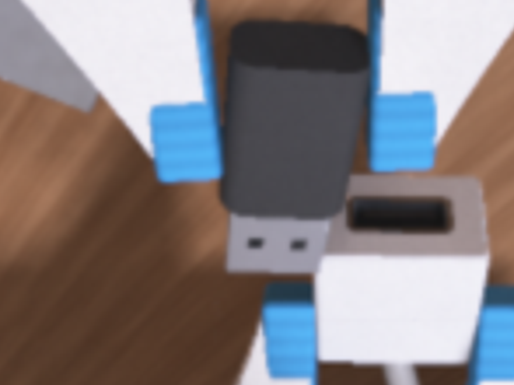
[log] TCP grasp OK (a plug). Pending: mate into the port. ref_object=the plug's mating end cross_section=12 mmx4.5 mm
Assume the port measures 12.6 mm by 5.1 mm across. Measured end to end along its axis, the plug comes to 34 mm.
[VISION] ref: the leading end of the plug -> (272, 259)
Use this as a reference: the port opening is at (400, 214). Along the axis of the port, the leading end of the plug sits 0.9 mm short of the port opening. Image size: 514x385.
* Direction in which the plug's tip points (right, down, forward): [-0.11, 0.63, 0.77]

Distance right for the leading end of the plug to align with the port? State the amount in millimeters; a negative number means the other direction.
16.6

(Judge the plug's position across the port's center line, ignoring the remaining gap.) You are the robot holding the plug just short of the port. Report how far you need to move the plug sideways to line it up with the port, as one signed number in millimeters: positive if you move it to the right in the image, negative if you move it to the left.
+16.6 mm

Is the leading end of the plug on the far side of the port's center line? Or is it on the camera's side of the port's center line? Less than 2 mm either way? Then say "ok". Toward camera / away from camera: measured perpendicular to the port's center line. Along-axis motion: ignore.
Camera's side

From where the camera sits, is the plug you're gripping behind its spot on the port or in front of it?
In front

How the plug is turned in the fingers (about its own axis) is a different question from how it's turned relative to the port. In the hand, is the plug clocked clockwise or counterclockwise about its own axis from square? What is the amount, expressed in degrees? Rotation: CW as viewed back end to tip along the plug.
0°
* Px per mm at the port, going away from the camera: 5.5

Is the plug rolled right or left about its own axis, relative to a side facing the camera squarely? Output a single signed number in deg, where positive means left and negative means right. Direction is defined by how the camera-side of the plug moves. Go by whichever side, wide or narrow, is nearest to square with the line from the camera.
-7
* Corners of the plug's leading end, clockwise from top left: (225, 244), (318, 248), (320, 275), (225, 271)
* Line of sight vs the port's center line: 43°
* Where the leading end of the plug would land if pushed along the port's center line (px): (273, 264)

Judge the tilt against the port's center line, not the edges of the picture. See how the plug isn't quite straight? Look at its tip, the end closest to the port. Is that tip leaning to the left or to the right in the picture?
Left

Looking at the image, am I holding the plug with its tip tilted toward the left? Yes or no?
Yes
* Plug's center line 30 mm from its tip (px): (297, 77)
